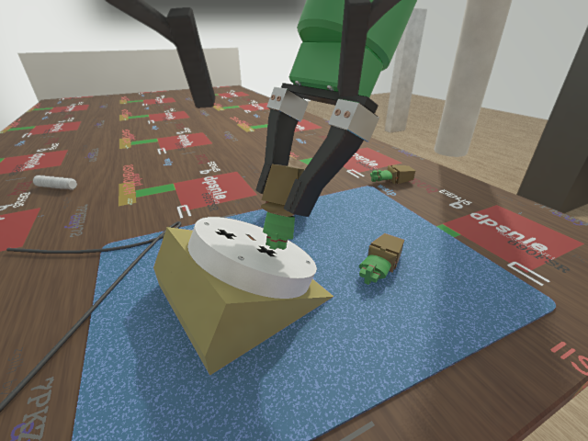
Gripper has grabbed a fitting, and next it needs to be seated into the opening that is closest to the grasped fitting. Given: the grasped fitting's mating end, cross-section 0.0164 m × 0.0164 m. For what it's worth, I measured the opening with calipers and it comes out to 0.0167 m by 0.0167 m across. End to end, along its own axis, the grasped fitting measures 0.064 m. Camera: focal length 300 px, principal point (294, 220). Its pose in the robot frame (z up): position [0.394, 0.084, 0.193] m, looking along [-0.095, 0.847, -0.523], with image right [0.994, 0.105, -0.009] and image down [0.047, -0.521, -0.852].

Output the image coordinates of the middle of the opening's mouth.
(266, 251)
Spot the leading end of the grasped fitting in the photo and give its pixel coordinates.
(275, 247)
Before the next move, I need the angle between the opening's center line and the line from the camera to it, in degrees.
71°
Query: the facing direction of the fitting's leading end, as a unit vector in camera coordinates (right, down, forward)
[-0.16, 0.97, 0.20]
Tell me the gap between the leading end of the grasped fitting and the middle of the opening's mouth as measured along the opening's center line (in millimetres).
7.8 mm
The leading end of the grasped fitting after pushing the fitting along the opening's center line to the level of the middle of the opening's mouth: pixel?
(272, 255)
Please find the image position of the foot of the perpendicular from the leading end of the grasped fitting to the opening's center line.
(270, 242)
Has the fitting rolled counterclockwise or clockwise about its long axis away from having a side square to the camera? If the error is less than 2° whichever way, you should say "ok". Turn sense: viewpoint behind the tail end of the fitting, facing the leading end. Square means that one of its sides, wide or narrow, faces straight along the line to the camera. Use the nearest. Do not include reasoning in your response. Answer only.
clockwise
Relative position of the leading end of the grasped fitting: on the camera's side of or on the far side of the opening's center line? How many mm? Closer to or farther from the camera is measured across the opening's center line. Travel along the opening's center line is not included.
Can't tell exactly from this view: probably between 9.0 mm to the camera's side and 3.0 mm to the far side. A closer look or another angle would help.
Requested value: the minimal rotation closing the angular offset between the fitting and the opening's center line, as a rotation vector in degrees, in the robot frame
[-1, 13, -5]
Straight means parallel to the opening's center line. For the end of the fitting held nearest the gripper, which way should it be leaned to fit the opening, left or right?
right
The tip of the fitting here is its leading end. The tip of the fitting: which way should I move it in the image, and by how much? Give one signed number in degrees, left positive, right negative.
13°
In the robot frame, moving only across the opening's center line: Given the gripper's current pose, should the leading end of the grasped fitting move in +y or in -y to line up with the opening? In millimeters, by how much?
Hard to tell from this view: somewhere between 1.0 mm +y and 13.0 mm +y. I'd look again from closer, or from another side.
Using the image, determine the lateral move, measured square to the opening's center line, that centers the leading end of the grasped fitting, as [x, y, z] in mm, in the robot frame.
[-5.3, 5.1, 0.2]
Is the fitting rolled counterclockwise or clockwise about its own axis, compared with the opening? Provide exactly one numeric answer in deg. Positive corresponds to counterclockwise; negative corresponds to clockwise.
30
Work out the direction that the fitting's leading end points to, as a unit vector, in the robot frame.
[-0.13, -0.35, -0.93]
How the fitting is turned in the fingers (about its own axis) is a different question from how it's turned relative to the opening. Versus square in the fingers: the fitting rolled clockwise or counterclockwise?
counterclockwise
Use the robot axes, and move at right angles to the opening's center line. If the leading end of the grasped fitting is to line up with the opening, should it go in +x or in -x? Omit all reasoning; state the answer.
-x
